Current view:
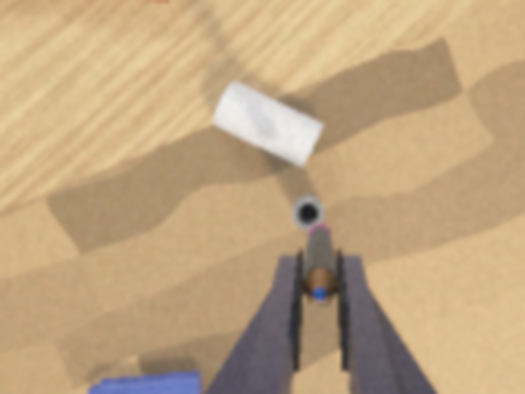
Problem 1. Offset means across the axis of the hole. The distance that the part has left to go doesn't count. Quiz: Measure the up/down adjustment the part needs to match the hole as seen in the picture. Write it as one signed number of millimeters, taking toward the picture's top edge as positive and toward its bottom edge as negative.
+5 mm
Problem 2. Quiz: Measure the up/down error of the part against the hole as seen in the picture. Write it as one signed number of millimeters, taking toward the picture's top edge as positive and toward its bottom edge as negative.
-5 mm
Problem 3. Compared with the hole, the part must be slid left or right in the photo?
Left
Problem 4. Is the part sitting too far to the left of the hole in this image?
No
